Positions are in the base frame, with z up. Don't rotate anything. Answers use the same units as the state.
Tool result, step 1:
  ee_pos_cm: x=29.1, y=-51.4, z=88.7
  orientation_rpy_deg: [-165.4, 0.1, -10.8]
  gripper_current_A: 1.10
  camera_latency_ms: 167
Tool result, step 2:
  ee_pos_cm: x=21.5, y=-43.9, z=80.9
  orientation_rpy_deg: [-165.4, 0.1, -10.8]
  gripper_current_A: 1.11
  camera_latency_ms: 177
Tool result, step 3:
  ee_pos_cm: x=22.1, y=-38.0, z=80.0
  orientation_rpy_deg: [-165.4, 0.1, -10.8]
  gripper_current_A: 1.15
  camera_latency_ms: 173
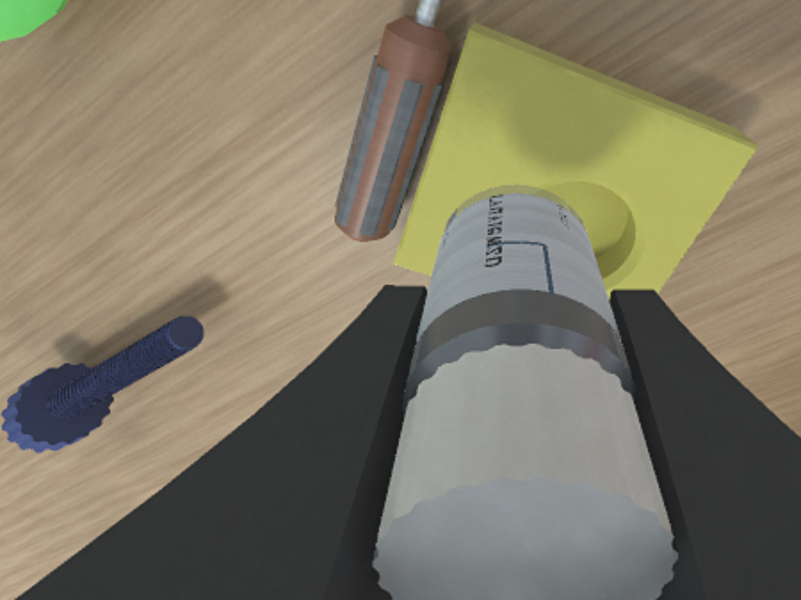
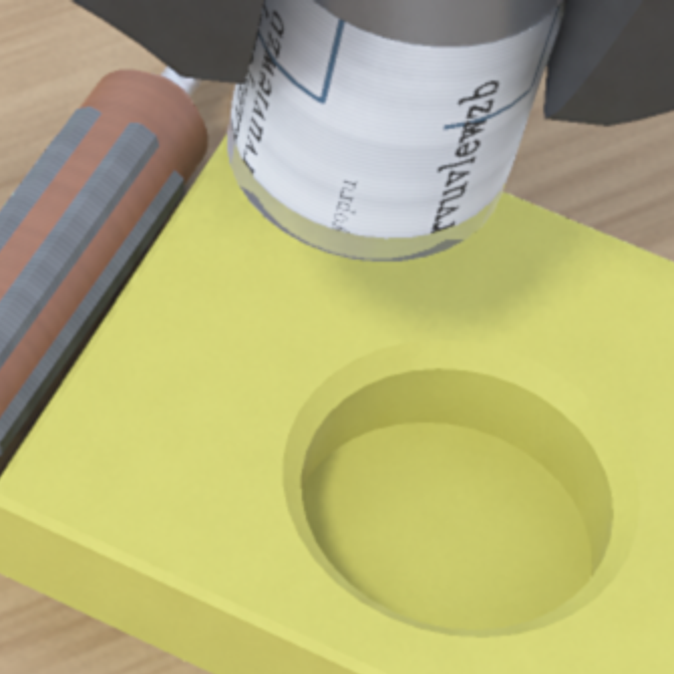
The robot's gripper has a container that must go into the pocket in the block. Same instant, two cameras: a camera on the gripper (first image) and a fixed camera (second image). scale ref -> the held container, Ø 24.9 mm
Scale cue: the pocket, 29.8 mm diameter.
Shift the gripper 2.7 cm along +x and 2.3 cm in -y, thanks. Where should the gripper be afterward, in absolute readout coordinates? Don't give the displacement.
x=24.8, y=-40.3, z=80.0
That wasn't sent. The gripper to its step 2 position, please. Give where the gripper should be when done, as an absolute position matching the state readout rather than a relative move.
x=21.5, y=-43.9, z=80.9
